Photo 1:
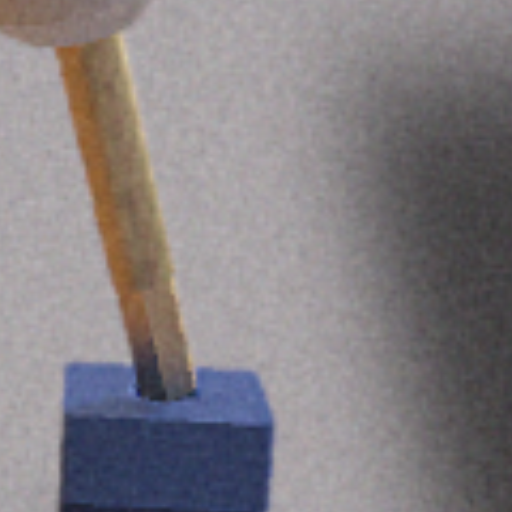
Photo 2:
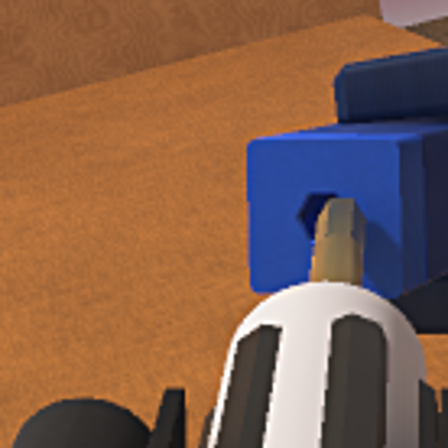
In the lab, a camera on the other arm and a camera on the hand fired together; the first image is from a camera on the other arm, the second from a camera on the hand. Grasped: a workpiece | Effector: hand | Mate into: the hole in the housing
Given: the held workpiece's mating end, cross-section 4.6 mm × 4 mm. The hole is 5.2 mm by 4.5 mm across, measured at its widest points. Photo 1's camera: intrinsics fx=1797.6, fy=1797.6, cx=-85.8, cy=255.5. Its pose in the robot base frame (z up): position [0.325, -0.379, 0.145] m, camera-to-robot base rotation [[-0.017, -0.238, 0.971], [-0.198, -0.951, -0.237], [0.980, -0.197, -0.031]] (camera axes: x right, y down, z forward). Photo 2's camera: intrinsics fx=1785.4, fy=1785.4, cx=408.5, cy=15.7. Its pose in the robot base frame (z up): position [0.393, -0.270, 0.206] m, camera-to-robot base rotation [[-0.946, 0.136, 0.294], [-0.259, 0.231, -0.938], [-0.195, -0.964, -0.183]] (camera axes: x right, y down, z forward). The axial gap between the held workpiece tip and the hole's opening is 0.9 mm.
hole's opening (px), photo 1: (164, 391)
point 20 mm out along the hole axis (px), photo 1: (178, 127)
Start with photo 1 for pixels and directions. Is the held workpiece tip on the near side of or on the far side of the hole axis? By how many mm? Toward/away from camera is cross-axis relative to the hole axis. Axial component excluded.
near side, 2 mm
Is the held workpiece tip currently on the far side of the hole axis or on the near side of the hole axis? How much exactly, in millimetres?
near side, 2 mm
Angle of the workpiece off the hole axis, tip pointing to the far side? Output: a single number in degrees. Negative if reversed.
21
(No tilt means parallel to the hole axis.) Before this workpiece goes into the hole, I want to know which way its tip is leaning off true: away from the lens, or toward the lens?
Away from the lens
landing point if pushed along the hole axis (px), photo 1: (168, 399)
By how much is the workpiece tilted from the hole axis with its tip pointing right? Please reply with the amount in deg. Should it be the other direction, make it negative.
13
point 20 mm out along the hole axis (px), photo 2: (232, 246)
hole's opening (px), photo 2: (323, 217)
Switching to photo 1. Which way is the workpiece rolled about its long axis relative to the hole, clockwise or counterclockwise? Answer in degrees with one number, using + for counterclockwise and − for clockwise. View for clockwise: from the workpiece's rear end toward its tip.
-4
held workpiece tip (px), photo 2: (342, 217)
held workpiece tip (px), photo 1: (168, 388)
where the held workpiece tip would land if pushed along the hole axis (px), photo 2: (345, 216)
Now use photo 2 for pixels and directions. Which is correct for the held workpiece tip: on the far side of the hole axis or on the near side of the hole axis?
near side
